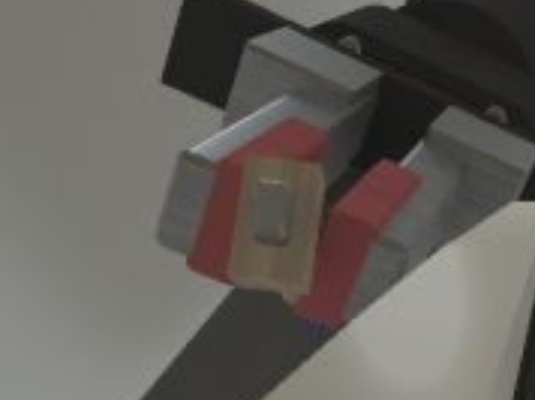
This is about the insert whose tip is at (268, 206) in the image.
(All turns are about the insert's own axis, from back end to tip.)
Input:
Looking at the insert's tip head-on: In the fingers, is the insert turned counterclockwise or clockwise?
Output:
counterclockwise
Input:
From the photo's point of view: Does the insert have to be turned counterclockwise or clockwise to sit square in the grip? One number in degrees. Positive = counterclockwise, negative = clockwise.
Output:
-18
